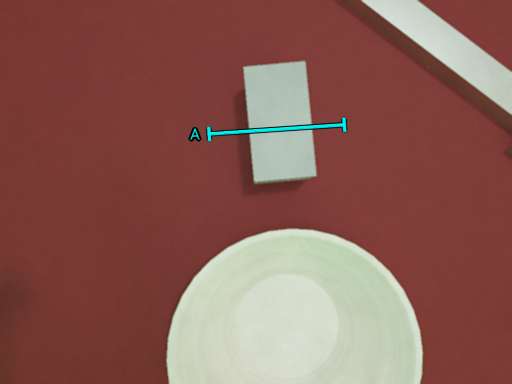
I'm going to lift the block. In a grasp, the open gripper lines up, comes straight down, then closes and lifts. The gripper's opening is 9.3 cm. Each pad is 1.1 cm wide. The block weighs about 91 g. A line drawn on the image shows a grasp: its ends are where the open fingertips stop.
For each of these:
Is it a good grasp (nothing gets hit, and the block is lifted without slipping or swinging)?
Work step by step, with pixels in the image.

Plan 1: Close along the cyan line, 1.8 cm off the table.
Open fingertips: [209, 133] and [344, 124]
Way in: clear.
The fingers overlap it by 1.8 cm from their tips.
Width at the pads: 3.8 cm
Once gripped, the pads press on it head-on.
Weight: about 91 g
Center of mass: [277, 127], 0.1 cm horizontally from the middle of where it's gripped
The pads can hold that.
Answer: Yes.
